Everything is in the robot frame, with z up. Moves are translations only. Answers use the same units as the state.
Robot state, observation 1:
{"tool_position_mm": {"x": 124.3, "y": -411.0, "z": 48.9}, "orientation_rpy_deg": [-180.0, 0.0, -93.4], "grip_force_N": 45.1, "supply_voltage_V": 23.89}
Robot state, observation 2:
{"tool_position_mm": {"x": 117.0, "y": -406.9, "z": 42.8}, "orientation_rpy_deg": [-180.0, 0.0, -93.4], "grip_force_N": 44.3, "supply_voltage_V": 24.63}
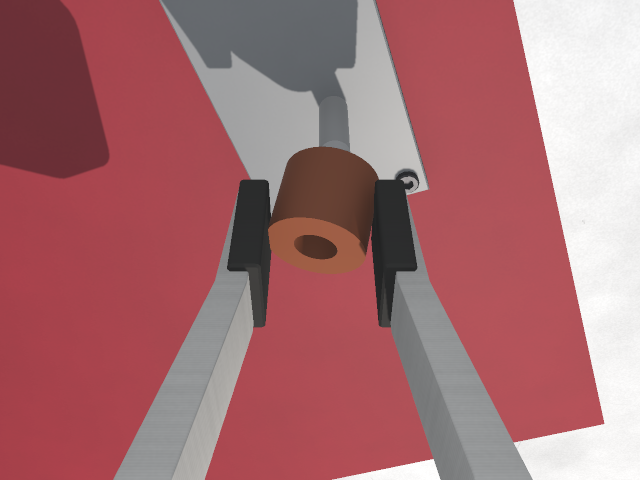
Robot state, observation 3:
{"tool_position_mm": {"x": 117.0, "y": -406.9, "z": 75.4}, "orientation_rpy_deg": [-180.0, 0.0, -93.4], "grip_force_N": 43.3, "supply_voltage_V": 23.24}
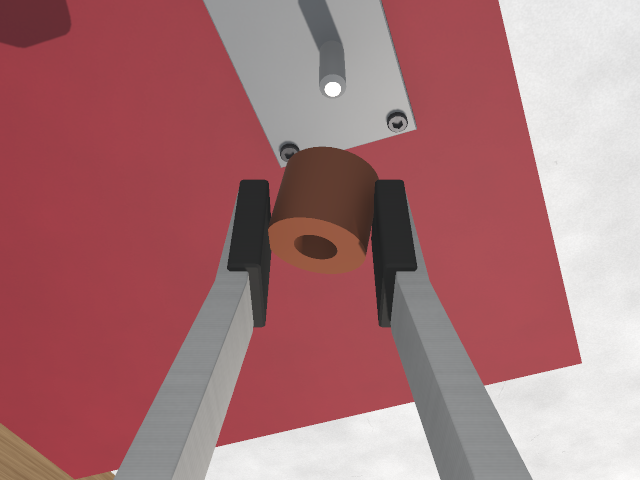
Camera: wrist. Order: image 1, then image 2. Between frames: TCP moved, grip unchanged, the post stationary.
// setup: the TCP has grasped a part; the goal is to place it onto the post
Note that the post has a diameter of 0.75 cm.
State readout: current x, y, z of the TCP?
{"x": 117.0, "y": -406.9, "z": 75.4}

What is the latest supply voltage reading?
23.24 V

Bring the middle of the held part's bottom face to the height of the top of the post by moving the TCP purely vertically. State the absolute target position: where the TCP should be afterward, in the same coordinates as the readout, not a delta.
{"x": 117.0, "y": -406.9, "z": 37.9}

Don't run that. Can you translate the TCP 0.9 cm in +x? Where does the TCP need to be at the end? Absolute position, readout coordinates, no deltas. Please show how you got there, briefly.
Now at {"x": 117.0, "y": -406.9, "z": 75.4}
Move by {"x": 9.0, "y": 0.0, "z": 0.0}
x: 117.0 + 9.0 = 126.0
y: -406.9 + 0.0 = -406.9
z: 75.4 + 0.0 = 75.4
So: {"x": 126.0, "y": -406.9, "z": 75.4}
